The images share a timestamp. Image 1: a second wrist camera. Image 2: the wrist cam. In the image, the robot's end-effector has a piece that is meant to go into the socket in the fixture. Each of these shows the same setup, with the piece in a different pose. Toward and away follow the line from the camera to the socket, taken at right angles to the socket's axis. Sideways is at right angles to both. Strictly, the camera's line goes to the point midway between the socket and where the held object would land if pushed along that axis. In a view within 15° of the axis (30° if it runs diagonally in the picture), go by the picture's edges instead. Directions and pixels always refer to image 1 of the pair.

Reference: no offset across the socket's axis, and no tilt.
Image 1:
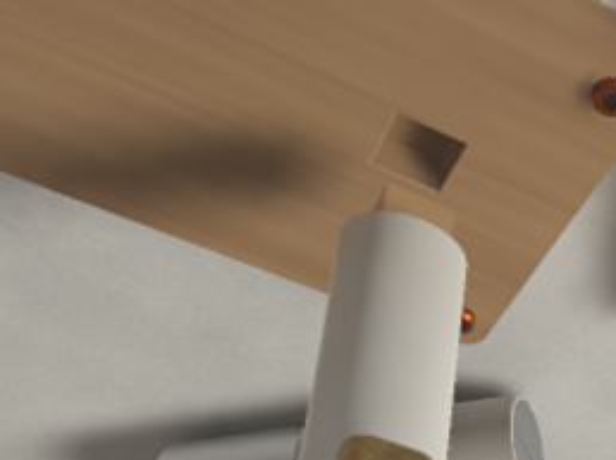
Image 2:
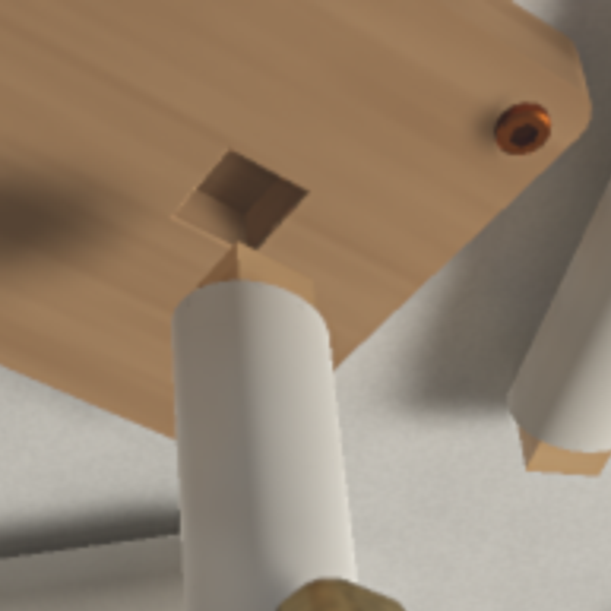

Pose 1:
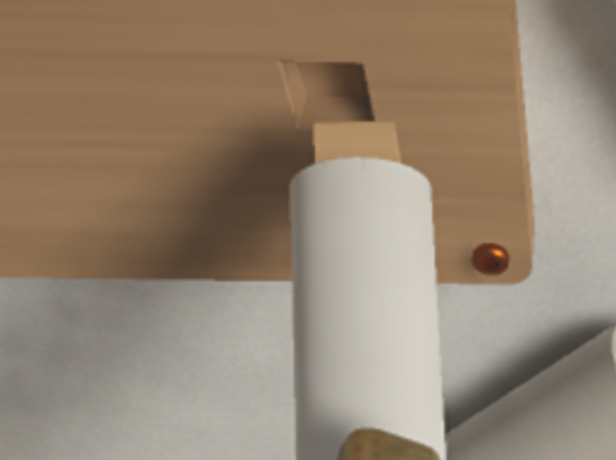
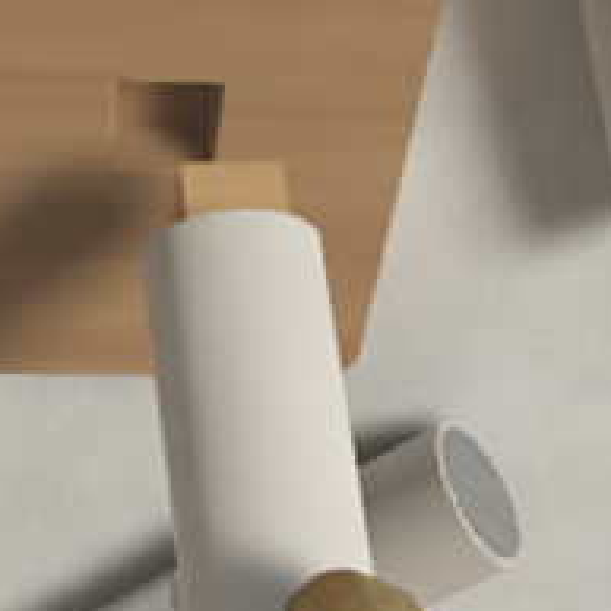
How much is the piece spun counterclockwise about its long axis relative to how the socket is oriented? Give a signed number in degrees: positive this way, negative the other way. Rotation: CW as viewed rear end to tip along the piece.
-3
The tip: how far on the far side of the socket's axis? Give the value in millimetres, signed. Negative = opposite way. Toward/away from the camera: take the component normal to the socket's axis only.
-2
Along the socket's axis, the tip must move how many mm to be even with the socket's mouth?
8 mm

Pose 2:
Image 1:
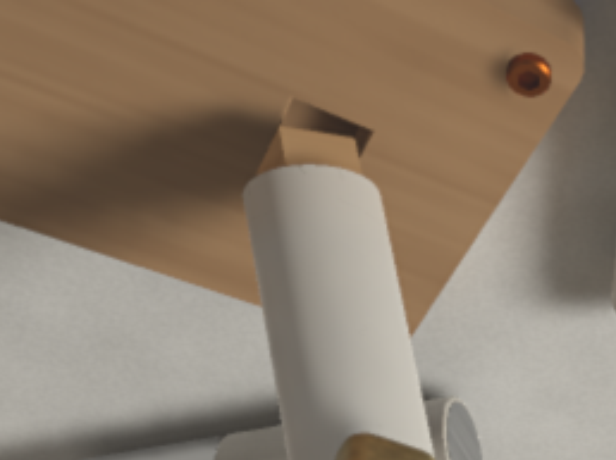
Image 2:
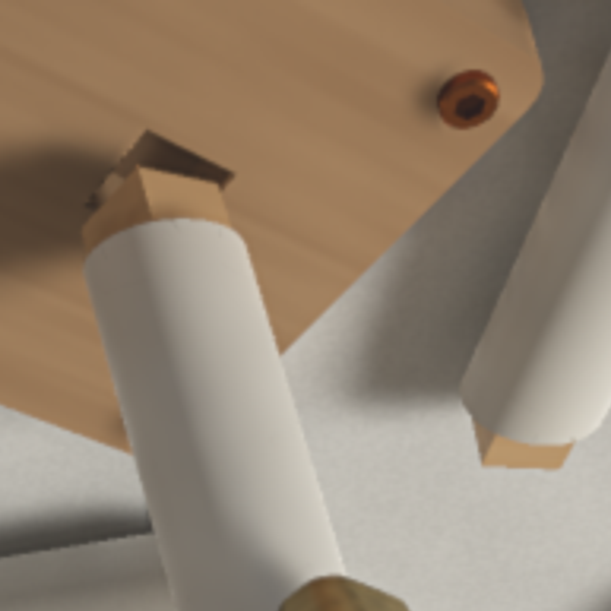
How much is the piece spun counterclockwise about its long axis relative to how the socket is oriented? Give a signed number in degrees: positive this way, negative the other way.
0
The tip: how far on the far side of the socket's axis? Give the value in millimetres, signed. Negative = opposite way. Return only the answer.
0
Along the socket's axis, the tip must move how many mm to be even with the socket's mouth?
3 mm

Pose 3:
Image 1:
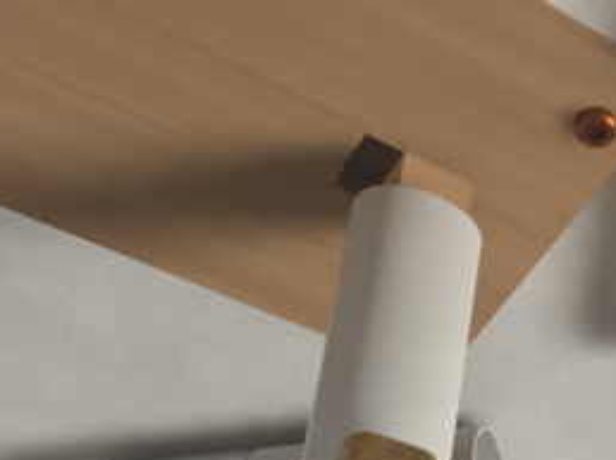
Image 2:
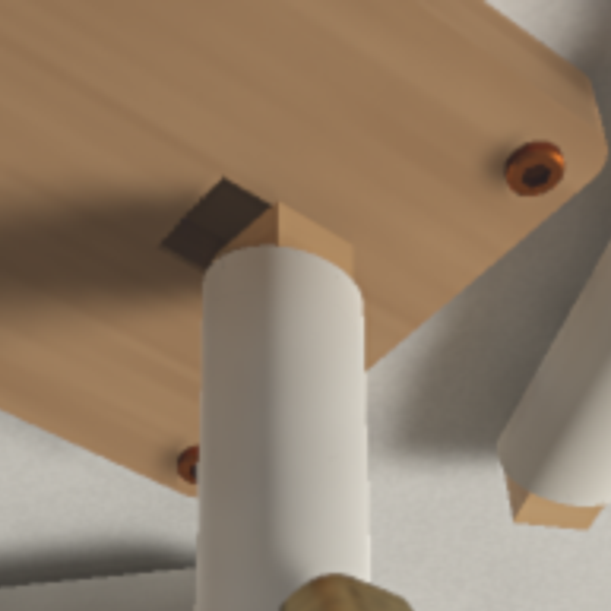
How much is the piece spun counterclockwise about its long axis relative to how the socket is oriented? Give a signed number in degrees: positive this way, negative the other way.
0
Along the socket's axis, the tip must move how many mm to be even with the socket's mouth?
1 mm

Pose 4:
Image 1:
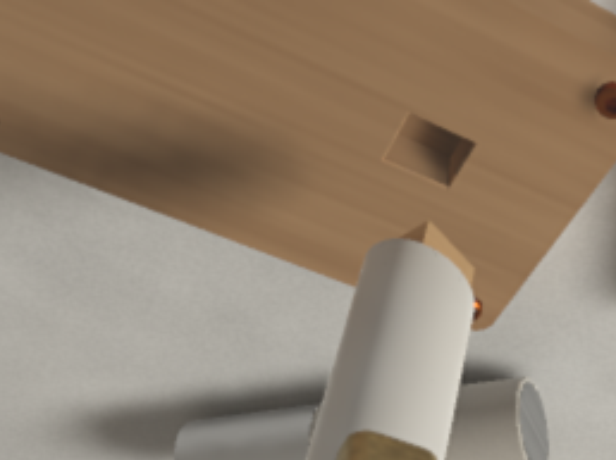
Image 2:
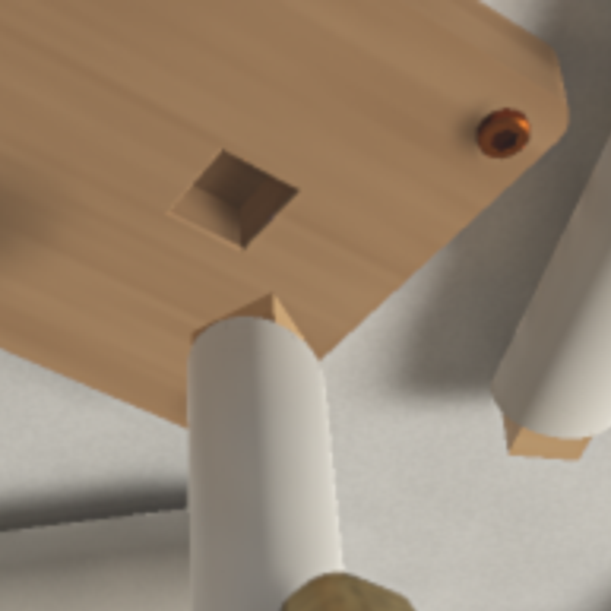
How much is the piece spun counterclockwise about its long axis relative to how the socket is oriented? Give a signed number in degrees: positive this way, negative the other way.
-25
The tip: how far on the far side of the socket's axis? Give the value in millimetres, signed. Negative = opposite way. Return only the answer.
0
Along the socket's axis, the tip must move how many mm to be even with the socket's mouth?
18 mm
